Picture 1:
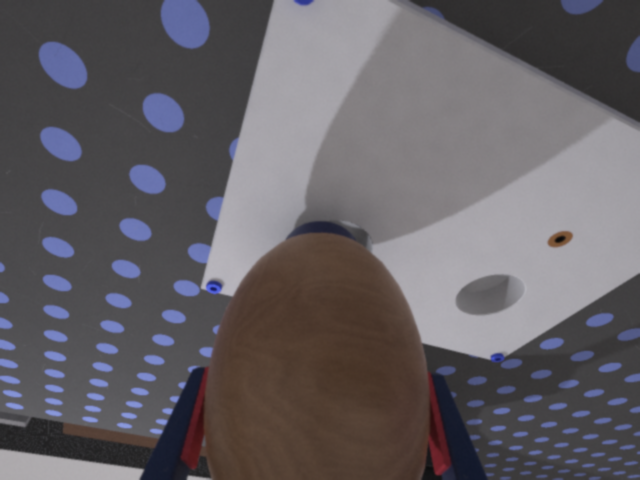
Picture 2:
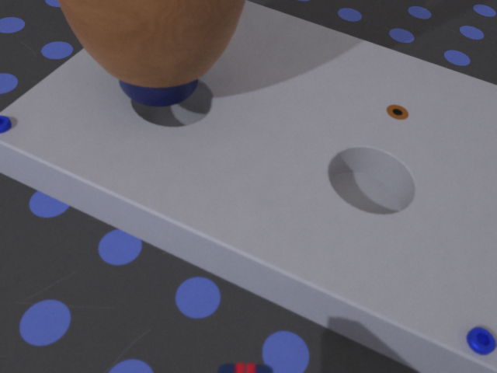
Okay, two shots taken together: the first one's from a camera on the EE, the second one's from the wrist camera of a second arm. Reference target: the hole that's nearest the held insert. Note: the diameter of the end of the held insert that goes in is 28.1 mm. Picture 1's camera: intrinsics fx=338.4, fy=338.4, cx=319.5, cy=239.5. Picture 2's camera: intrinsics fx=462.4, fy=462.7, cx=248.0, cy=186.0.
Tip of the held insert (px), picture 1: (320, 247)
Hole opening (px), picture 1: (334, 249)
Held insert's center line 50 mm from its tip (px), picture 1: (317, 376)
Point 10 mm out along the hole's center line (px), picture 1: (335, 268)
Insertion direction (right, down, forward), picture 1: [0.02, -0.68, 0.73]
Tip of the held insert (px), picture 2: (159, 82)
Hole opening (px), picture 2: (172, 98)
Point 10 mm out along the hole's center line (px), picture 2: (172, 76)
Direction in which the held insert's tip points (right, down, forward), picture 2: [-0.10, 0.63, 0.77]
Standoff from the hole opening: 3 mm
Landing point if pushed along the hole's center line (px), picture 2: (159, 89)
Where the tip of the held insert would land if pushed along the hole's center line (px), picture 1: (320, 241)
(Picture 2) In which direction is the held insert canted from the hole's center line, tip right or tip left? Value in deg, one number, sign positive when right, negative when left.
0
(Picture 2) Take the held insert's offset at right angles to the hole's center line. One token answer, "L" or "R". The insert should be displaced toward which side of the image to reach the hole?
R
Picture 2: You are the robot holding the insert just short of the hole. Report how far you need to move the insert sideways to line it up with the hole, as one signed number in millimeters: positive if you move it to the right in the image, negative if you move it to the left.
+5 mm
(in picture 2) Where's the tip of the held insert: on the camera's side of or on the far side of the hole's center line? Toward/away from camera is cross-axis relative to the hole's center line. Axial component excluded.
Far side
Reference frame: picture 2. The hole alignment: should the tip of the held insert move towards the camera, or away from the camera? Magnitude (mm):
Towards, 5 mm
